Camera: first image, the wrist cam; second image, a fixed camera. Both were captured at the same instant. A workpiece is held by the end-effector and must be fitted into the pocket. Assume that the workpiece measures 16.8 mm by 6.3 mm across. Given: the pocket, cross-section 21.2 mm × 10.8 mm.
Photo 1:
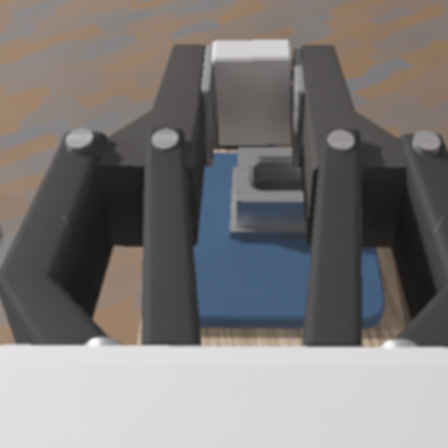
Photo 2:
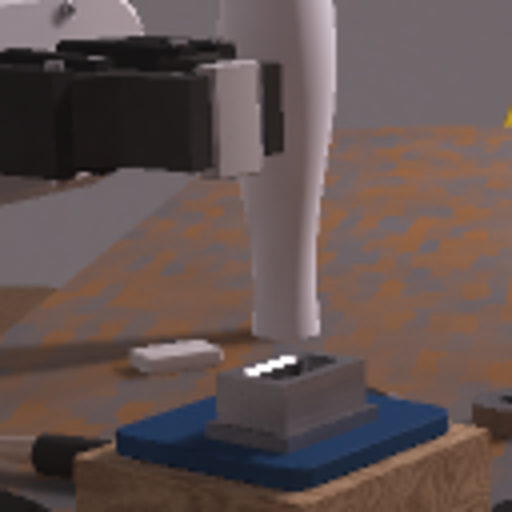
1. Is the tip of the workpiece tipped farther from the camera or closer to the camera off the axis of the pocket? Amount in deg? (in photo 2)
Closer, 2°

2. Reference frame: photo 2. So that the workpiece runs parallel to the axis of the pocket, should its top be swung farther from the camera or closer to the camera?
Closer

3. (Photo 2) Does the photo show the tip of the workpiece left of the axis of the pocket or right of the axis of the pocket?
Left

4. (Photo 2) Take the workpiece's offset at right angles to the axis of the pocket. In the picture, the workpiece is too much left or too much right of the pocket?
Too much left

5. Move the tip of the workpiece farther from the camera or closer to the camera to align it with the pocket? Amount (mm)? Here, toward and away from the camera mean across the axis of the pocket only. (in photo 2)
Closer, 22.7 mm
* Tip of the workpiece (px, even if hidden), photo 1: [254, 136]
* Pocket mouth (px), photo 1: [287, 173]
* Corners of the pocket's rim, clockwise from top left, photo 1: [253, 159], [320, 159], [323, 188], [252, 187]
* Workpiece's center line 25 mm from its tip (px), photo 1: [252, 57]
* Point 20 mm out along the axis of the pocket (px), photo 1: [289, 126]
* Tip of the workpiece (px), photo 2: [231, 176]
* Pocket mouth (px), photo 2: [291, 366]
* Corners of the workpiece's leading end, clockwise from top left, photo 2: [202, 179], [243, 171], [260, 172], [219, 180]
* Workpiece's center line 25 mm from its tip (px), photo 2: [226, 73]
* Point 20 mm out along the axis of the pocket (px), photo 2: [288, 282]
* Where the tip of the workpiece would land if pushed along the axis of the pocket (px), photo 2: [237, 345]
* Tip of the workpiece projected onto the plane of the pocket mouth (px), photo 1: [255, 244]
